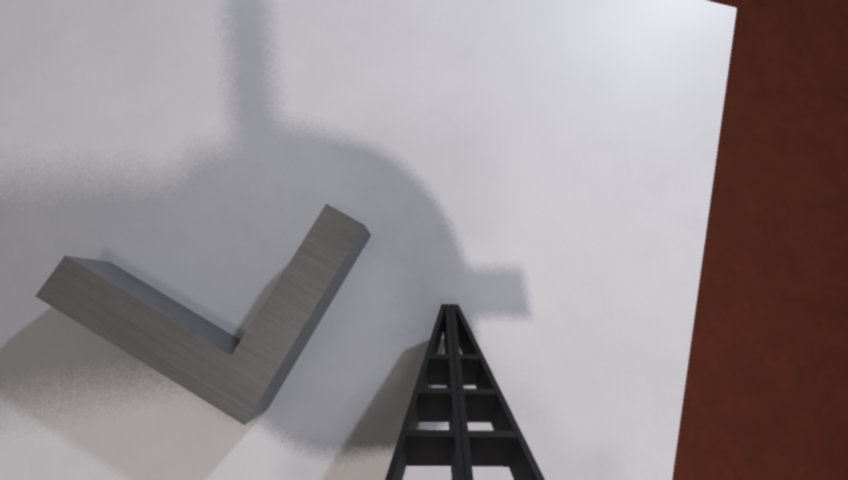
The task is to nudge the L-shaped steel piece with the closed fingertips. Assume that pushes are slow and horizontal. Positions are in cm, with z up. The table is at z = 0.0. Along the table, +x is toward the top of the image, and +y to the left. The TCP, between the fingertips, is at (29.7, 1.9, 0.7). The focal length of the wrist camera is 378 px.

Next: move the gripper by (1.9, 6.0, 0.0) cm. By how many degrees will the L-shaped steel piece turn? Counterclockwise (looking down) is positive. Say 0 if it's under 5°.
19

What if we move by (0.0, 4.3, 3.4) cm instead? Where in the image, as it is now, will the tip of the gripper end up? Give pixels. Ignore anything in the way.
(300, 320)

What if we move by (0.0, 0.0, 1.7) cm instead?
(453, 317)
